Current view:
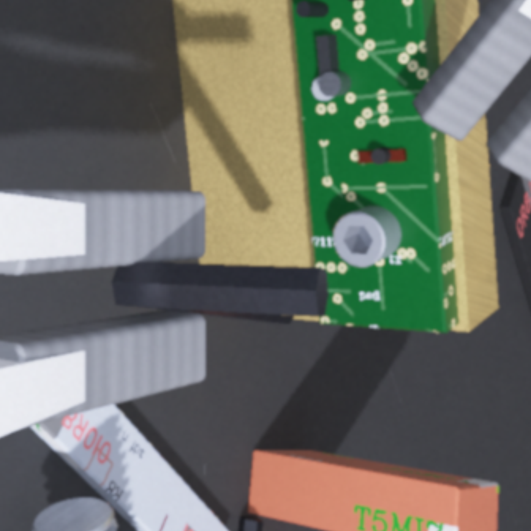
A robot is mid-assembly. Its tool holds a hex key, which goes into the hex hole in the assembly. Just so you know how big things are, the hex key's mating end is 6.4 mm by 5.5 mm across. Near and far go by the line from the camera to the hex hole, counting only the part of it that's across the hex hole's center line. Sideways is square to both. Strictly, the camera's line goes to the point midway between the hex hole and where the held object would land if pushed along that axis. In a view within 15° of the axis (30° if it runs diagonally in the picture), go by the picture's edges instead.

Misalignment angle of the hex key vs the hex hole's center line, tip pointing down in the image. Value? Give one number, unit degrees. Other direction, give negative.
10
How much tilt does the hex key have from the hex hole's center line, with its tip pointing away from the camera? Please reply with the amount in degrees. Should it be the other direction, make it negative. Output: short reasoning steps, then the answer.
Tip at x=282, y=309
50 mm back along its center line: x=185, y=291
If it were straight, that would be at x=113, y=394
The difference has a component of 89.8 px closer to the camera
At about 5.29 px/mm, that's 89.8 / 5.29 = 17.0 mm
Its back end leans asin(17.0 / 50) = 20° that way, so its tip points farther from the camera
Final answer: 20
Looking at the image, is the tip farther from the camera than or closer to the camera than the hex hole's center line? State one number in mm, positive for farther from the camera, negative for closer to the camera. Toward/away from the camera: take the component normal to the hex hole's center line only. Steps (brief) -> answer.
Tip at x=282, y=309, hex hole at x=357, y=240
Gap along the axis ≈ 21.2 mm
Pushed straight in, it lands at x=332, y=283
Its miss has a component of 42.1 px farther from the camera
Scale that way ≈ 4.38 px/mm
Offset = 42.1 / 4.38 = 9.6 mm
Final answer: 9.6
